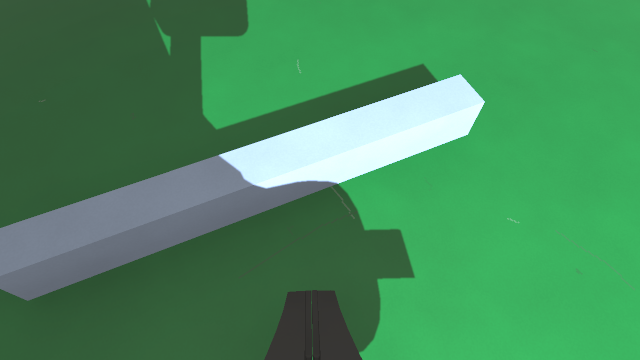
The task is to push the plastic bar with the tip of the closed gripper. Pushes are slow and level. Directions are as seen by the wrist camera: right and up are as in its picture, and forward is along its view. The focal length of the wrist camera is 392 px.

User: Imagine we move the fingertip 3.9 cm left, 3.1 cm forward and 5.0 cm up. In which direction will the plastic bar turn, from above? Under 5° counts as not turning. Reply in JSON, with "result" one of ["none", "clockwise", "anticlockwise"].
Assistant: {"result": "clockwise"}

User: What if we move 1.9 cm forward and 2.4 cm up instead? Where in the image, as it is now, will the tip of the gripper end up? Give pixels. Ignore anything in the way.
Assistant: (312, 224)

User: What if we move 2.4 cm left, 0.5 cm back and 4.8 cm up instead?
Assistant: (242, 163)
